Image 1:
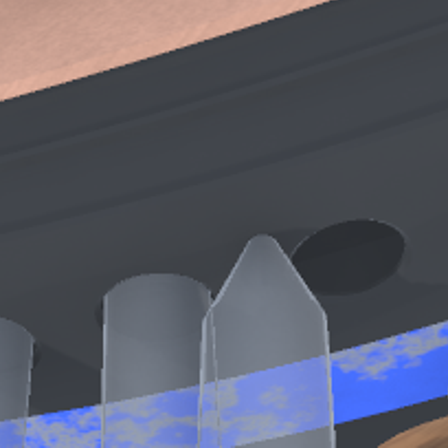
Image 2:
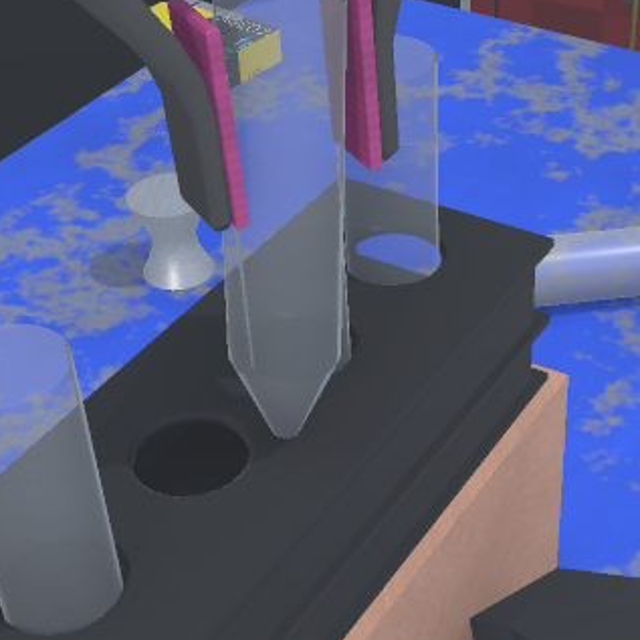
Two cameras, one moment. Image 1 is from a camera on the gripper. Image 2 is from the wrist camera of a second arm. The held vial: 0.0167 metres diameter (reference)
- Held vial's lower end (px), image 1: [262, 244]
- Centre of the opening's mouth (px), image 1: [349, 263]
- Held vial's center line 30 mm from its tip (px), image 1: [265, 421]
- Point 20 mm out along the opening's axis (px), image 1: [371, 373]
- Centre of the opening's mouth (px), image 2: [190, 452]
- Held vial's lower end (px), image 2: [285, 429]
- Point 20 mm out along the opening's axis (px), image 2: [173, 348]
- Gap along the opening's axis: 0.03 cm
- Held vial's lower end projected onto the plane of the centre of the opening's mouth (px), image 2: [286, 431]
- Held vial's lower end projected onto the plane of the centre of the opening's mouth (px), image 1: [262, 242]
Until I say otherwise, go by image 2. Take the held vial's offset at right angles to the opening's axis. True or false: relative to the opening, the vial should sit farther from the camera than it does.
False
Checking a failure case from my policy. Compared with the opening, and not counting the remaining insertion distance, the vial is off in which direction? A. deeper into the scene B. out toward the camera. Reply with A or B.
A
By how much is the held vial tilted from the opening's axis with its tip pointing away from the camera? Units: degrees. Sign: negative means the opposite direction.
-2
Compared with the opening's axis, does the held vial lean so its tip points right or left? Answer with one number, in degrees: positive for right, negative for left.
-4
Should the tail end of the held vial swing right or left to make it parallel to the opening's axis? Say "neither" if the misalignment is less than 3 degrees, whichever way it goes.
Left
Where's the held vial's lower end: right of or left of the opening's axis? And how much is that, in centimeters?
Right, 1.48 cm
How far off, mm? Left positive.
-14.8 mm
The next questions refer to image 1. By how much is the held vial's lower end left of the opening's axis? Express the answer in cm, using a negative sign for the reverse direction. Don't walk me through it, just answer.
1.21
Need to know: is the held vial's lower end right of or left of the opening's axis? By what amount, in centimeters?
Left, 1.21 cm
